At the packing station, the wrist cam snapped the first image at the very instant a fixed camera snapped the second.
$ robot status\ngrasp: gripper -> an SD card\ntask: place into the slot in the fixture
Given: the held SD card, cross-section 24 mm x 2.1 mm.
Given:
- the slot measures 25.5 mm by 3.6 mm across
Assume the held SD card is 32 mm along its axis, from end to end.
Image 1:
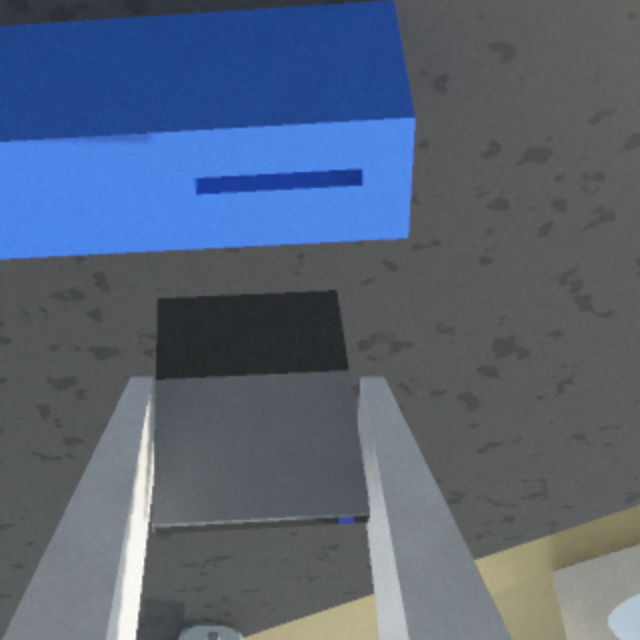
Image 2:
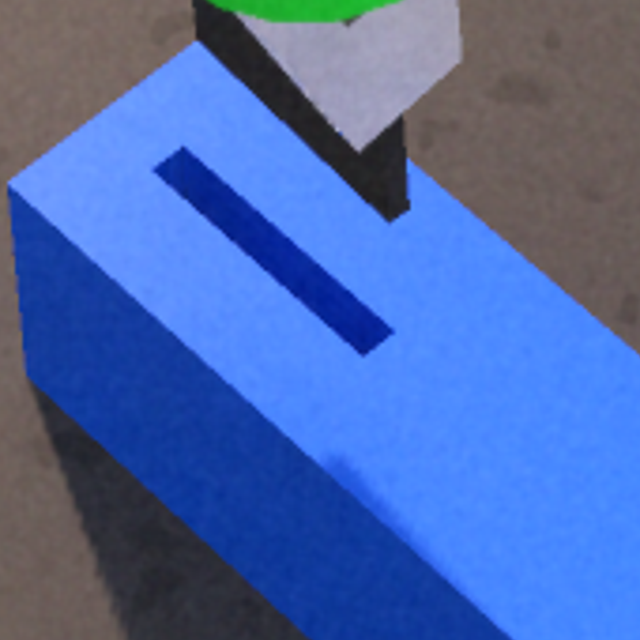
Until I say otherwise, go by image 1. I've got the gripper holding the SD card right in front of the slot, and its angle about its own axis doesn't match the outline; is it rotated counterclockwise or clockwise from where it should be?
It's rotated 4° clockwise from where it should be.
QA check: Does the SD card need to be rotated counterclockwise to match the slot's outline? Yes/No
Yes
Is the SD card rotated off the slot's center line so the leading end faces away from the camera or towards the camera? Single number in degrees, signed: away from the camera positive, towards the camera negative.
1
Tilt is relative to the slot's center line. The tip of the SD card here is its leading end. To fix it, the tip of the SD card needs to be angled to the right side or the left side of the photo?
It needs to be angled to the right side.
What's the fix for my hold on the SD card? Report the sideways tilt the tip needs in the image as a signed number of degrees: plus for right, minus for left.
3°
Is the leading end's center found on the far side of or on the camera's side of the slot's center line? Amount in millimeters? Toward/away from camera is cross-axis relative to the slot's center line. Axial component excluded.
Camera's side, 0.2 mm
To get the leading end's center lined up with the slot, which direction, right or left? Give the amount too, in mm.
Right, 4.5 mm
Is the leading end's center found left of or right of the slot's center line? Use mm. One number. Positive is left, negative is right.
4.5
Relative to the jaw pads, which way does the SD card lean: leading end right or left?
Left
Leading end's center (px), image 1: [247, 298]
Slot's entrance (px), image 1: [278, 181]
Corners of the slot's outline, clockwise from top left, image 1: [193, 178], [363, 168], [363, 185], [196, 194]
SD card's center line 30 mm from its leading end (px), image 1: [261, 507]
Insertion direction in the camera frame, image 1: [0.00, -0.72, 0.69]
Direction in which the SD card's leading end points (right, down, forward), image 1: [-0.06, -0.71, 0.70]
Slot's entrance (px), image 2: [271, 249]
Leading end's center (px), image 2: [301, 125]
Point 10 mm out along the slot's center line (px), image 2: [270, 179]
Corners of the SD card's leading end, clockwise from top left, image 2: [197, 42], [217, 28], [410, 211], [389, 225]
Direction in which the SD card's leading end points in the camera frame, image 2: [0.04, 0.68, 0.73]
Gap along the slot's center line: 22.3 mm
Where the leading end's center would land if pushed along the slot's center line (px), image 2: [304, 286]
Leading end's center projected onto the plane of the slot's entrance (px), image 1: [248, 181]
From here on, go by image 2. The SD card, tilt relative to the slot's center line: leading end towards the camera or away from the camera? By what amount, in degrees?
Towards, 2°
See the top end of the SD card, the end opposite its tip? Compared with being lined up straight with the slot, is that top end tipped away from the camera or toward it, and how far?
Away from the camera, 2 degrees.
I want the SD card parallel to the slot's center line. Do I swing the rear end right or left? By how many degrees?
Right, 3°
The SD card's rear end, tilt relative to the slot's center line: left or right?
Left
